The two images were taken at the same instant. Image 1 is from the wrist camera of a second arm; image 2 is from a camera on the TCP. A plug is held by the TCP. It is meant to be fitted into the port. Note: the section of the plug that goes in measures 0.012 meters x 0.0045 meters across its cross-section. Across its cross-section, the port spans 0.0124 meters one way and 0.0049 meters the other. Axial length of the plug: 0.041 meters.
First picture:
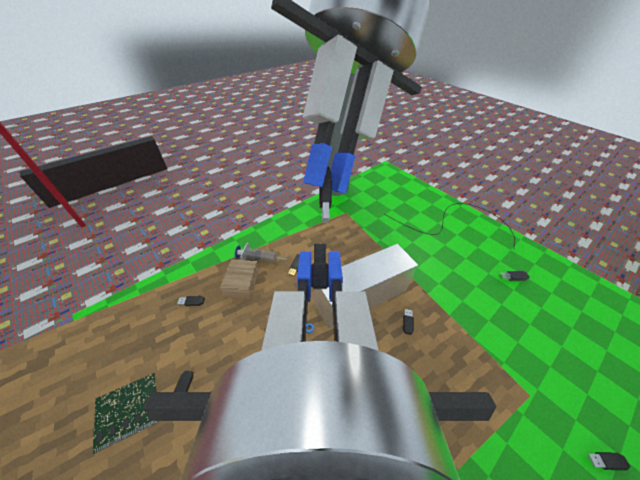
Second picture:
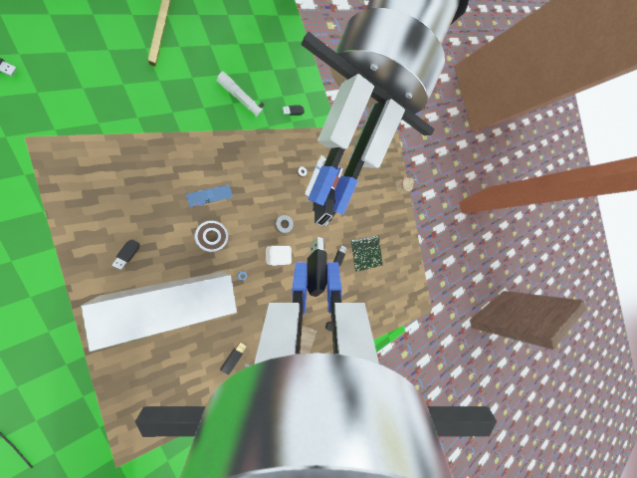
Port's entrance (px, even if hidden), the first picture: (320, 245)
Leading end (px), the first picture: (325, 220)
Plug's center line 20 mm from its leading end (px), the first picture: (325, 195)
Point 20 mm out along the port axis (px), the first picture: (320, 218)
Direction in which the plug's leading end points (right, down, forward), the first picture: [0.01, 0.97, -0.23]
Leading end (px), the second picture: (316, 241)
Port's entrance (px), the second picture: (324, 219)
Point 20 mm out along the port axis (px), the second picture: (324, 240)
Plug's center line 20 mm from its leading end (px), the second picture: (316, 265)
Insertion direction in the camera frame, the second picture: [0.00, -0.79, 0.61]
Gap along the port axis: 19.7 mm
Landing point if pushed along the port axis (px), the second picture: (316, 221)
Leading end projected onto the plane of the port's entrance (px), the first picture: (325, 247)
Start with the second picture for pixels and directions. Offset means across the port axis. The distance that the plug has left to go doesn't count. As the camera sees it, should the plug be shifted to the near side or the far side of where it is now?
the near side
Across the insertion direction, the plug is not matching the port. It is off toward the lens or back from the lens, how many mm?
Back from the lens, 2.0 mm.
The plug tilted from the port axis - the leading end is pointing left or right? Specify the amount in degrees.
1° left
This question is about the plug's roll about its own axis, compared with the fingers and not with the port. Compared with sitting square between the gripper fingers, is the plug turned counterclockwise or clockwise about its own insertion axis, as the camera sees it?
Clockwise
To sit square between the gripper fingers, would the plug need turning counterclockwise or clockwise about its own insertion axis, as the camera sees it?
Counterclockwise
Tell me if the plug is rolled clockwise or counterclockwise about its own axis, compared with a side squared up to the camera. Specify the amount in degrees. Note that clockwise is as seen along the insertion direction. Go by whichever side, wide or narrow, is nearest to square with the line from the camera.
31° clockwise
